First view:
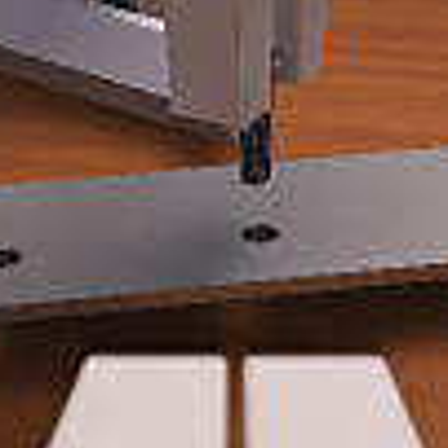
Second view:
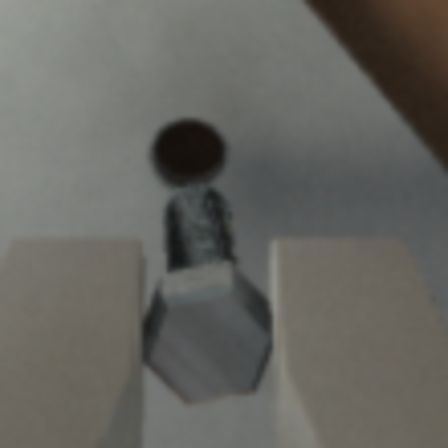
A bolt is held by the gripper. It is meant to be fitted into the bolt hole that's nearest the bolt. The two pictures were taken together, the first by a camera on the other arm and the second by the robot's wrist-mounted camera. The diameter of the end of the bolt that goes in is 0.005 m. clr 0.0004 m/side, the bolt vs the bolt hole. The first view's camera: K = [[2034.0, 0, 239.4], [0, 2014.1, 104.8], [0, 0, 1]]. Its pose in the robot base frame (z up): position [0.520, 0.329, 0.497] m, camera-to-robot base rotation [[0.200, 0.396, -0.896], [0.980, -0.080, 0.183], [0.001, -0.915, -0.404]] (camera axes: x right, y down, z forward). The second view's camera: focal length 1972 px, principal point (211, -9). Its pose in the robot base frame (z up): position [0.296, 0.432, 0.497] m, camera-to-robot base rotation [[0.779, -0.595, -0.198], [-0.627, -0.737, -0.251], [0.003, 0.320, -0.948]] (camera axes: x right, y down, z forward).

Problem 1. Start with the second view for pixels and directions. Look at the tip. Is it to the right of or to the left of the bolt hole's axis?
Right
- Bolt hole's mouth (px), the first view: (260, 232)
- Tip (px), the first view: (255, 178)
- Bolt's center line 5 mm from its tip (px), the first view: (255, 148)
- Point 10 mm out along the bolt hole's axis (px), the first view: (260, 173)
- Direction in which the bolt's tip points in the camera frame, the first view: [0.00, 0.90, 0.45]
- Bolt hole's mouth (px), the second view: (189, 156)
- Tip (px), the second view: (197, 213)
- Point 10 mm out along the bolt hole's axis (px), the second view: (188, 211)
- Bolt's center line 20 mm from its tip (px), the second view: (209, 344)
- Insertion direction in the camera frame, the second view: [0.00, -0.32, 0.95]
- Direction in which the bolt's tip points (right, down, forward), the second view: [-0.05, -0.30, 0.95]
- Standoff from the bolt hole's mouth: 9 mm
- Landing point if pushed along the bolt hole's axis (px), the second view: (197, 162)
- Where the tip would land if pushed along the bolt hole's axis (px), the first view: (255, 233)
